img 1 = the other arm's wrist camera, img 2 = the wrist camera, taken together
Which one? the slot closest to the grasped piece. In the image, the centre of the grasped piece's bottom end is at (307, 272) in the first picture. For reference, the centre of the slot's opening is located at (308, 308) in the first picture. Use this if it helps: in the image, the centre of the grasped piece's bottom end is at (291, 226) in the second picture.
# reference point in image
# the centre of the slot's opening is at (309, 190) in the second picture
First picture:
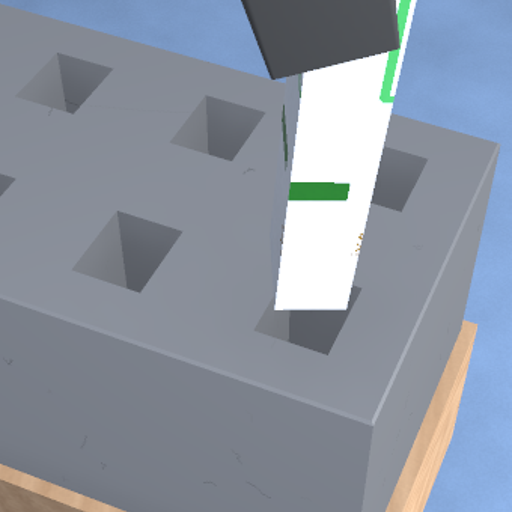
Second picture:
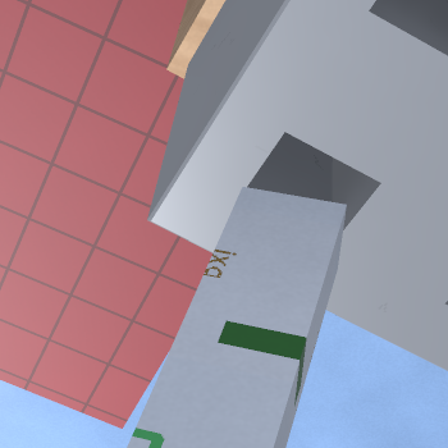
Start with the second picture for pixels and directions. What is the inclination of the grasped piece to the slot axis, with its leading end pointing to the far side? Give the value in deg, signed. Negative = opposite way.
-2.1

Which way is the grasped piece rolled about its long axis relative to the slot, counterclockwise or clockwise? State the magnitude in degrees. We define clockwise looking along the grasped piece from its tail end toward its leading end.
counterclockwise, 26.6°

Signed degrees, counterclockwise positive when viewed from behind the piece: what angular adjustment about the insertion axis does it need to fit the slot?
-26.6

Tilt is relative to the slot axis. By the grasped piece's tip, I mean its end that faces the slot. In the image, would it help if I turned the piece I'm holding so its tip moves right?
No

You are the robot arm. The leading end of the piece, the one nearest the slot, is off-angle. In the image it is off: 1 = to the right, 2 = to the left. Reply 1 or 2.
1

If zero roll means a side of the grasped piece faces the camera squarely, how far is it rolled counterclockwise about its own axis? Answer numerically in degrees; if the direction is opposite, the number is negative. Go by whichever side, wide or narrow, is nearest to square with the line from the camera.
11.2

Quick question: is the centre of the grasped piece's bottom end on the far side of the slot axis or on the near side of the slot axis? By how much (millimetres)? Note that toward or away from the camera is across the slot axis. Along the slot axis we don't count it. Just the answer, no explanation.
near side, 1.0 mm

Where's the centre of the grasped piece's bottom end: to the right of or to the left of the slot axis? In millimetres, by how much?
left, 2.3 mm

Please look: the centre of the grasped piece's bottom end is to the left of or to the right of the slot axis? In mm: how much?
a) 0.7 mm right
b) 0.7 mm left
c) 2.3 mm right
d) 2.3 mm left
d
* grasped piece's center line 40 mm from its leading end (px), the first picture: (334, 100)
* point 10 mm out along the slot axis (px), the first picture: (311, 268)
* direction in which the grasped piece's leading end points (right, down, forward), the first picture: [-0.10, 0.52, 0.85]
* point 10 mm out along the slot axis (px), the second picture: (307, 227)
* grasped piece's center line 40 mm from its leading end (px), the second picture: (218, 428)
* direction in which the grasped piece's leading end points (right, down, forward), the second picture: [0.32, -0.62, 0.72]
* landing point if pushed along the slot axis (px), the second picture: (294, 184)
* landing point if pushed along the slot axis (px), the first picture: (304, 319)

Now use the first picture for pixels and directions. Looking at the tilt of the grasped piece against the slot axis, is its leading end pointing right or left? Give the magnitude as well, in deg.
left, 3.6°

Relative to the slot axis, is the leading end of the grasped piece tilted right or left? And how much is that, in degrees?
left, 3.6°

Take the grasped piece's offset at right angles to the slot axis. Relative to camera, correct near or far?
Far

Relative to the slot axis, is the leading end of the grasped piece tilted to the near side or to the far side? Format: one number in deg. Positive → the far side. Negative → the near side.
9.3

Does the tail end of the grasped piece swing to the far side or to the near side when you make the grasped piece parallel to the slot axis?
far side
